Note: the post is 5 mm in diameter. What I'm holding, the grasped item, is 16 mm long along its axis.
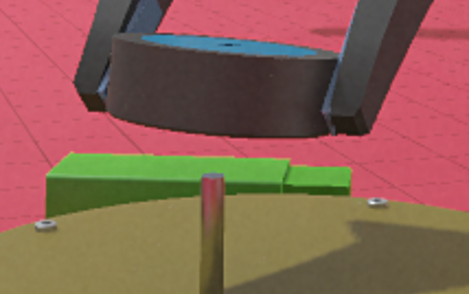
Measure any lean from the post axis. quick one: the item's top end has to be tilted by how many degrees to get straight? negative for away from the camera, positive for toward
+4.1°
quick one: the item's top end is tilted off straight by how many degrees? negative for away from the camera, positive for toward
-4.1°
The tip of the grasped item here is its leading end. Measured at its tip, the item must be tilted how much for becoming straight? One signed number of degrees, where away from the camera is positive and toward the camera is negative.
+4.1°
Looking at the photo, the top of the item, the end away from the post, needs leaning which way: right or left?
left
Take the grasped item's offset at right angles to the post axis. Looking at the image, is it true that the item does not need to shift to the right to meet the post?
Yes
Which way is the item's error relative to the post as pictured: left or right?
Right
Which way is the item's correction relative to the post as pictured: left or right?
Left
